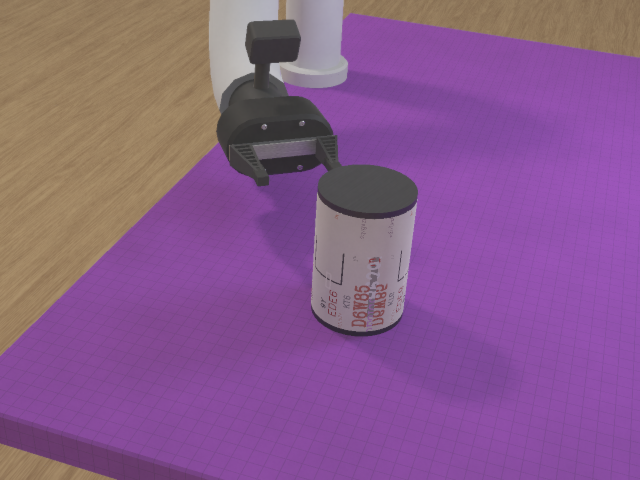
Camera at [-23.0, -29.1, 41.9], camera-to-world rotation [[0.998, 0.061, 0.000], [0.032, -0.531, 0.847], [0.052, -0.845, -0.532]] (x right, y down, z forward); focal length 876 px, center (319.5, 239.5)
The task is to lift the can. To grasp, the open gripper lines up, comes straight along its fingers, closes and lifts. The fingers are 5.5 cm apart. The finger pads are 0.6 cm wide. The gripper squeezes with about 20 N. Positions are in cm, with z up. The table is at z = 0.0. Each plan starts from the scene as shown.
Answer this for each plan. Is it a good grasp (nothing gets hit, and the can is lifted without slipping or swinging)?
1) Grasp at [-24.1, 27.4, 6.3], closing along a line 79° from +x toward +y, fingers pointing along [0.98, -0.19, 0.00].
No
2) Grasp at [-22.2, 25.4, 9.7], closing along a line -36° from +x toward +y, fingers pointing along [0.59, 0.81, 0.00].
No
